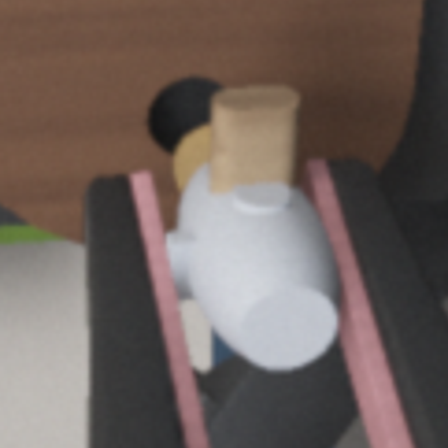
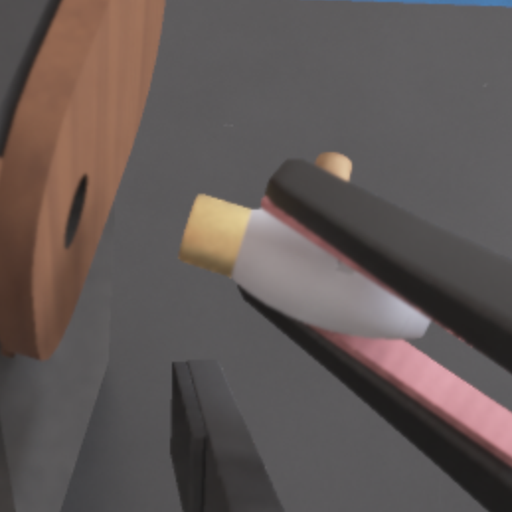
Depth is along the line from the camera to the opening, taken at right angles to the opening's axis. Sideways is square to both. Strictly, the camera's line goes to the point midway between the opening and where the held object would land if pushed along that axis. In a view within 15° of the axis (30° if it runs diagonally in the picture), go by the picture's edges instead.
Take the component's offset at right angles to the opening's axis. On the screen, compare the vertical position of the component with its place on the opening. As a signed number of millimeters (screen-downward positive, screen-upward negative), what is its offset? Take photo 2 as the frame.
-1.8 mm
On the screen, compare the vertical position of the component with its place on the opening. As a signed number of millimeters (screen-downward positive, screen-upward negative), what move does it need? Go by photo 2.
+1.8 mm
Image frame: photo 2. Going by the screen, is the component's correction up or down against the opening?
The correction is down on the screen.
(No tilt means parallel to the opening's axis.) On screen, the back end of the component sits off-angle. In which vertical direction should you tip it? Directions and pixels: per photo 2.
Up
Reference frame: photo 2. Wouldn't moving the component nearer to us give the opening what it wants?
Yes
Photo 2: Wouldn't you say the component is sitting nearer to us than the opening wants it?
No
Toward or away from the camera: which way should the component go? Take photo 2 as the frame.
Toward the camera
